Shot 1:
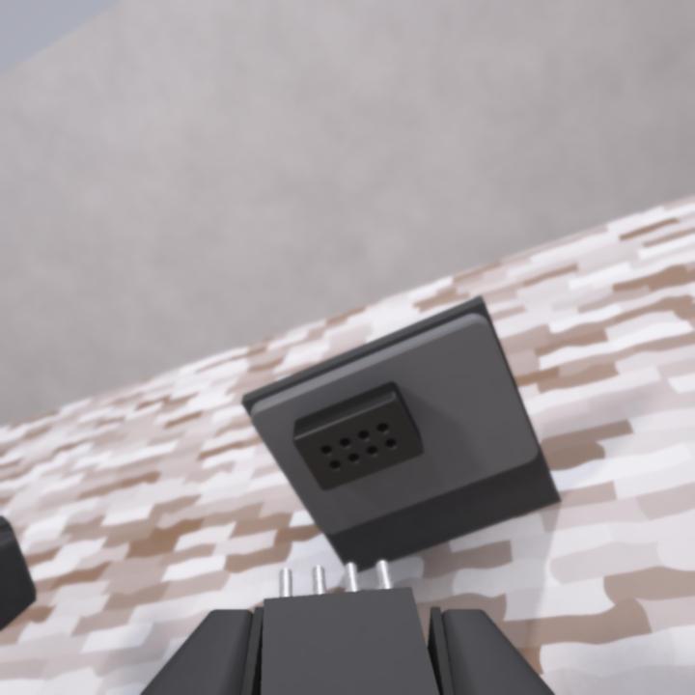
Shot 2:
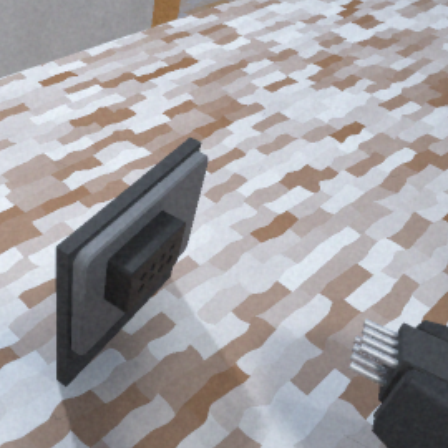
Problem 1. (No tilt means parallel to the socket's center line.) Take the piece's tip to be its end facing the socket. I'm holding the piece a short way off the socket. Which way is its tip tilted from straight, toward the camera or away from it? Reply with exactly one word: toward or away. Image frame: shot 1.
away
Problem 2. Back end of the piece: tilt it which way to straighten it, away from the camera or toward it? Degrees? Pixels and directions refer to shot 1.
Away from the camera, 2°
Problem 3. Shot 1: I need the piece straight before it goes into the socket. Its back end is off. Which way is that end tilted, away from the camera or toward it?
Toward the camera.
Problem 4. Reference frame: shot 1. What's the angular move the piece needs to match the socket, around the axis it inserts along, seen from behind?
25 degrees counterclockwise
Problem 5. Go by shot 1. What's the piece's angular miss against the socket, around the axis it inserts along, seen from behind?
25 degrees clockwise
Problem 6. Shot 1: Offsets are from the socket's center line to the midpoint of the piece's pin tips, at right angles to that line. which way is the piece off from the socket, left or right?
left
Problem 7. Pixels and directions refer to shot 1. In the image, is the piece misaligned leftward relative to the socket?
Yes
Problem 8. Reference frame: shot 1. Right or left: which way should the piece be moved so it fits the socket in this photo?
right
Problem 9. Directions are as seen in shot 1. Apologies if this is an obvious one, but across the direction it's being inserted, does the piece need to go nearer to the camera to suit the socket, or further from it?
further
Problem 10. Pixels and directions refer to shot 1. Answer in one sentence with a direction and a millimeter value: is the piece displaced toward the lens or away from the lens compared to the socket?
It is displaced 13 mm toward the lens.
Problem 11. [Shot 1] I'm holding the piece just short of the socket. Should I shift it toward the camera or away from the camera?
I should shift it away from the camera.
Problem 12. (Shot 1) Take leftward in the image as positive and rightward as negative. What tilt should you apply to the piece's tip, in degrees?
-5°
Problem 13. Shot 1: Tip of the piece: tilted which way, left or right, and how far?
5° to the left
